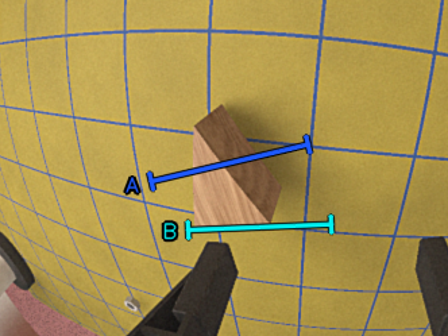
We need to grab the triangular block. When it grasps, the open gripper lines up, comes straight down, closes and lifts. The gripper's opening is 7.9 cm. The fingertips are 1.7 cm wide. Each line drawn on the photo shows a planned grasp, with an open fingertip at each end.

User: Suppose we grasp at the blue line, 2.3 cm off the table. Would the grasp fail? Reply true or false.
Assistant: false
